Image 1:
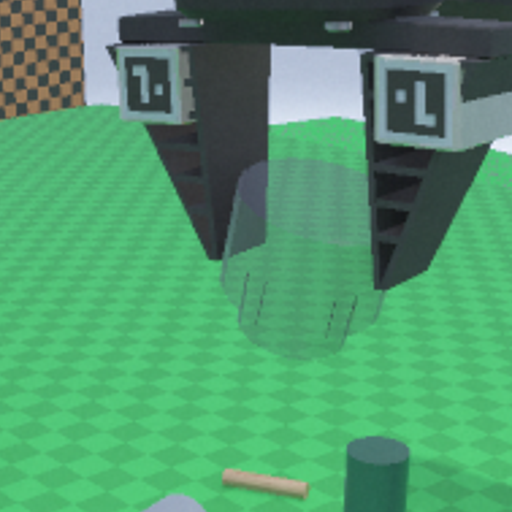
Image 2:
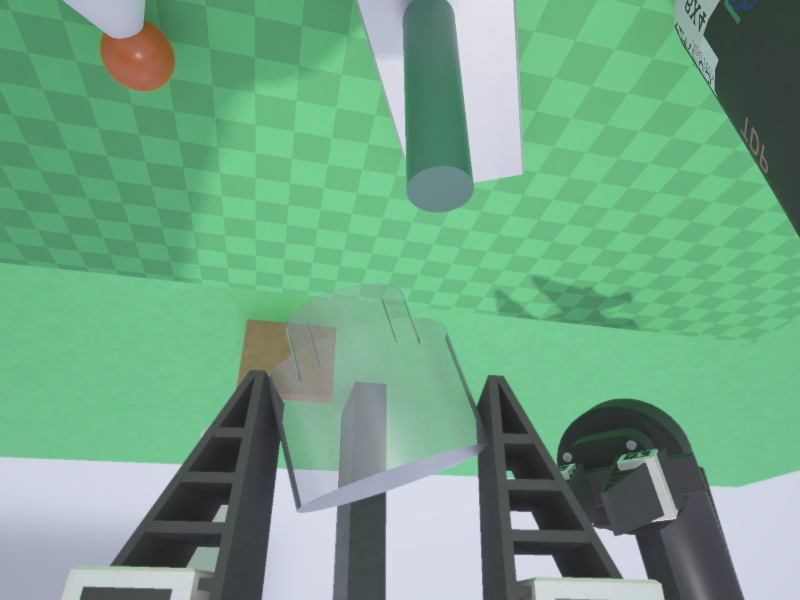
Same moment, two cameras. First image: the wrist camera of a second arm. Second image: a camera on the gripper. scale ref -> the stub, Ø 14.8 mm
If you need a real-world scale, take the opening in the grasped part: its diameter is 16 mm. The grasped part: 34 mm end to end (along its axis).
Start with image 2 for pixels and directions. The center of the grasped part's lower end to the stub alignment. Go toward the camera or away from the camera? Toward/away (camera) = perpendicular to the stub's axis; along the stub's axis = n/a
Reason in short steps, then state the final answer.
Image 2: leading end at (346, 313), stub at (440, 190)
Image 1: leading end at (291, 327), stub at (378, 450)
Let g be the gap along the axis, d the offset away from image 2's camera, and s the offset to the right in image 2
s ≈ -20.1 mm
In image 2 it looks 23.0 mm out along the axis: 0.74 g + 0.67 d + 0.08 s = 23.0
In image 1 it looks 26.4 mm out along the axis: 0.9 g - 0.37 d - 0.21 s = 26.4
Solving: g = 27.3 mm, d = 6.5 mm
=> Toward

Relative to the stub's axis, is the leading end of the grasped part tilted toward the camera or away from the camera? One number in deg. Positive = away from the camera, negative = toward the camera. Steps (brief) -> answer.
If it were straight, the grasped part would be seen about 61° from end-on
It's seen about 67° from end-on
Its tail end leans 67 - 61 = 6° away from the camera, so its leading end points toward the camera
=> -6

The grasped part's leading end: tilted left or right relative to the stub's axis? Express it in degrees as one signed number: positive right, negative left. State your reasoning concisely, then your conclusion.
Leading end at (346, 313)
30 mm back along its center line: (390, 459)
If it were straight, that would be at (338, 464)
The difference has a component of 50.4 px right
At about 5.64 px/mm, that's 50.4 / 5.64 = 8.9 mm
Its tail end leans asin(8.9 / 30) = 17° that way, so its leading end points left
=> -17
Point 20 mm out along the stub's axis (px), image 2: (445, 265)
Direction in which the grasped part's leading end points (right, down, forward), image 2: [-0.31, -0.86, 0.40]
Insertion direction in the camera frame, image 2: [-0.01, -0.85, 0.52]
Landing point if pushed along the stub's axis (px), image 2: (351, 210)
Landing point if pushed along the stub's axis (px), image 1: (290, 436)

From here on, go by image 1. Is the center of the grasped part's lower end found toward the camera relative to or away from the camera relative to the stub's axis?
Away
